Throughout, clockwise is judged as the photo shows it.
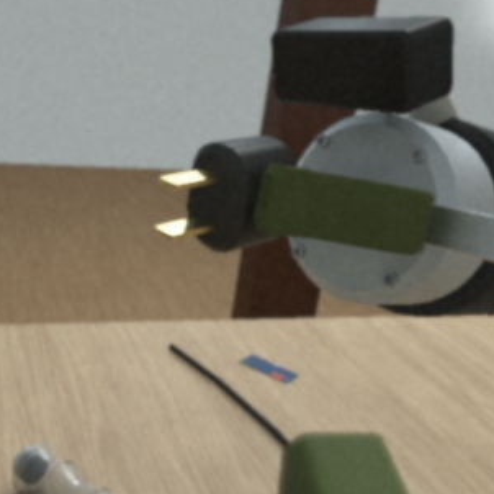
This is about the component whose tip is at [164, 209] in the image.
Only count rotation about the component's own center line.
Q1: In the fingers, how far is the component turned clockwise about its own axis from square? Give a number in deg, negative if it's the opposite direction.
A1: 5.9
